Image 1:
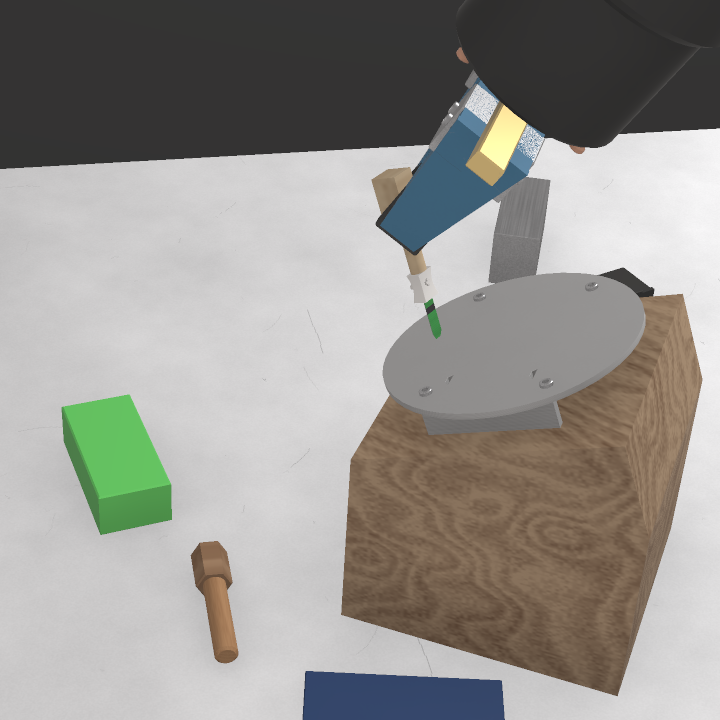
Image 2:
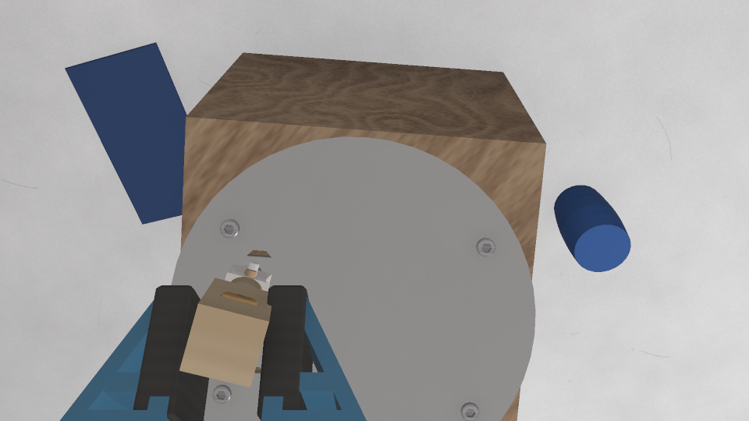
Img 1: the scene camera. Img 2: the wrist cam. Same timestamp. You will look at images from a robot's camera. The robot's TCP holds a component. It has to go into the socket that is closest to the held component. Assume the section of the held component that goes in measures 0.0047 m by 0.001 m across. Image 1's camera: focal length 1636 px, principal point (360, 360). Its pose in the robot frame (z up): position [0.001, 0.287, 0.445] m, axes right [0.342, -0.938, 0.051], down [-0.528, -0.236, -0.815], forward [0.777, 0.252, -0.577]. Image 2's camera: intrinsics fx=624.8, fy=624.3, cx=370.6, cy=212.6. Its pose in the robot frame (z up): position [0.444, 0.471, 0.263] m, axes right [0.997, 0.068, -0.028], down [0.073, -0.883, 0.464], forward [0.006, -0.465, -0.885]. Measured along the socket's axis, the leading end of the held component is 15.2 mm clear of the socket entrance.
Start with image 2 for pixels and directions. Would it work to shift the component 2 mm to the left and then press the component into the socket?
Not yet. Swing the component's rear end 7° to the left, pivoting on its tip. Roll it 12° anticlockwise, as seen from its rear end. Then make that move, and guide it straight in.
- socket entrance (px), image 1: (448, 380)
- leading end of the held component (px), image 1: (437, 337)
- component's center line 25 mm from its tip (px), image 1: (417, 265)
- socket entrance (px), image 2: (259, 253)
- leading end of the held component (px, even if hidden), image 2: (253, 267)
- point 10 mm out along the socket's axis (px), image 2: (251, 261)
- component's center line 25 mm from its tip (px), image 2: (244, 292)
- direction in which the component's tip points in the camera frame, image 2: [-0.12, -0.09, 0.99]
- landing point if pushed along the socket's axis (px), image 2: (265, 254)
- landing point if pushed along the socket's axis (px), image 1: (450, 377)
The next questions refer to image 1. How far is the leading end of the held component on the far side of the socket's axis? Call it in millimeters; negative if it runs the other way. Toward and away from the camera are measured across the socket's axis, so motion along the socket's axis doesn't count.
1
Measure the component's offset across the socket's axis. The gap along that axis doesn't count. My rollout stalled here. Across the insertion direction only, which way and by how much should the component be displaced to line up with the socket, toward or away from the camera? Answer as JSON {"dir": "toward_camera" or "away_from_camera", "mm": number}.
{"dir": "toward_camera", "mm": 1}
